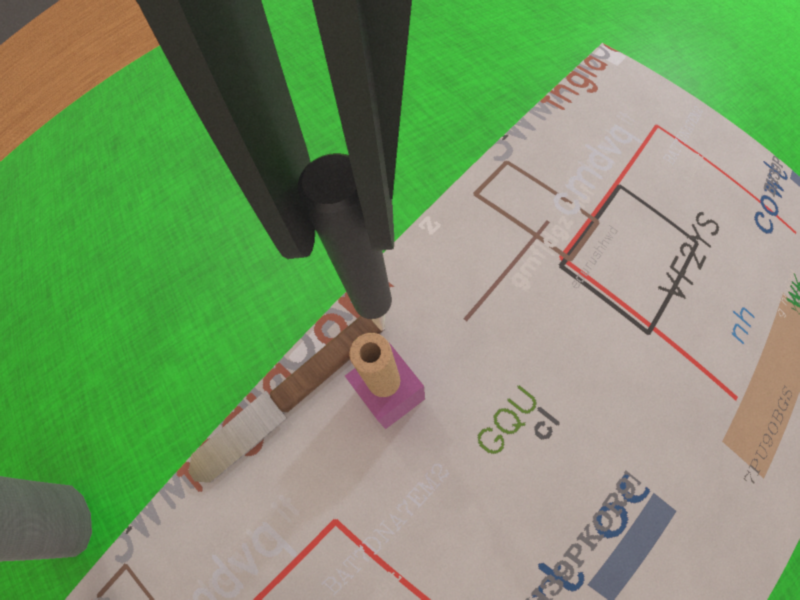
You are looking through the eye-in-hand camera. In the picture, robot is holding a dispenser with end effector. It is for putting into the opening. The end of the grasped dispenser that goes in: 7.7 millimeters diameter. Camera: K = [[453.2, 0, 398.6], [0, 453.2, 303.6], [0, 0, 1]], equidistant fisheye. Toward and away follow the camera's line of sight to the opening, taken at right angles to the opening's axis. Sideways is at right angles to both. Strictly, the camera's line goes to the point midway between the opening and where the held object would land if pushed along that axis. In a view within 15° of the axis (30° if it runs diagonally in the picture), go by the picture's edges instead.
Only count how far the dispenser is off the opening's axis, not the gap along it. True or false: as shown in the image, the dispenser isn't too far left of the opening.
True

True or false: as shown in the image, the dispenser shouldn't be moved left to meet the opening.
False

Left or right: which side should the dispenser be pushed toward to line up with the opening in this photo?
left

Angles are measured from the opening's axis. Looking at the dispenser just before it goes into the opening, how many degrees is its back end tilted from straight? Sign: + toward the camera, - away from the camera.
+6°

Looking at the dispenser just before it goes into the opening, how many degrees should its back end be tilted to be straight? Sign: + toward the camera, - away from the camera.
-6°

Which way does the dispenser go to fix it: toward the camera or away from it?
Toward the camera, 5 mm.
